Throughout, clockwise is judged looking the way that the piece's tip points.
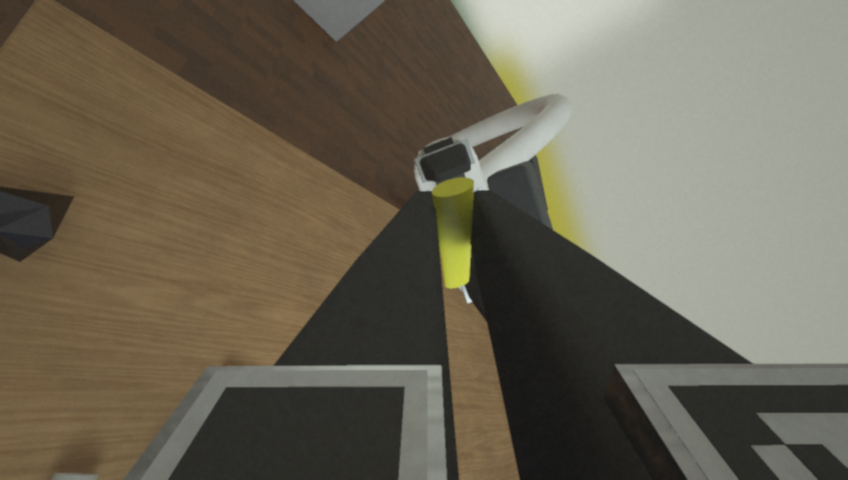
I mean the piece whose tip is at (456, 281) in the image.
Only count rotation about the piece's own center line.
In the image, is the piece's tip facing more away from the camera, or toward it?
Away

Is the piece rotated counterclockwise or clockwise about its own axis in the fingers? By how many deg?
Counterclockwise, 15 degrees

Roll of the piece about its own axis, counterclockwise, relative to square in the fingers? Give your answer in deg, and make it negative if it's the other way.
+15
